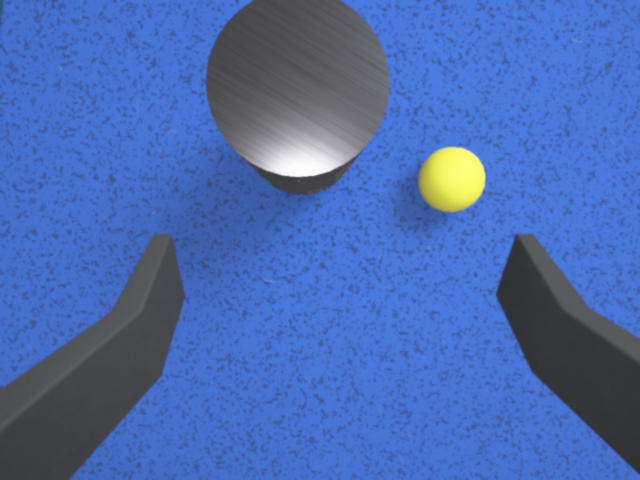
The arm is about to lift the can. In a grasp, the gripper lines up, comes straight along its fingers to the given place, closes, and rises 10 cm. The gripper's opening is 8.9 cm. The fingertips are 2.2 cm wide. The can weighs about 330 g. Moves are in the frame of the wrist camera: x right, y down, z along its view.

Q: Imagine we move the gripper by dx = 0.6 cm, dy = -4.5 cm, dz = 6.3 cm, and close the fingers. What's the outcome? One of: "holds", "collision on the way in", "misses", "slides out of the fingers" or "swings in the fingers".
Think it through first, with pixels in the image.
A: Open fingertips: (241, 146) and (459, 147)
Their height above the table: 10.0 cm
Way in: a finger hits the can at (232, 146).
Answer: collision on the way in

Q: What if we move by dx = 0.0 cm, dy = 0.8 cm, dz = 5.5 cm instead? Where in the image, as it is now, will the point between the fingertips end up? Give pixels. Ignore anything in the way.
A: (336, 278)

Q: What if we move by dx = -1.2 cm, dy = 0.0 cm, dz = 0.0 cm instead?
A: (297, 266)
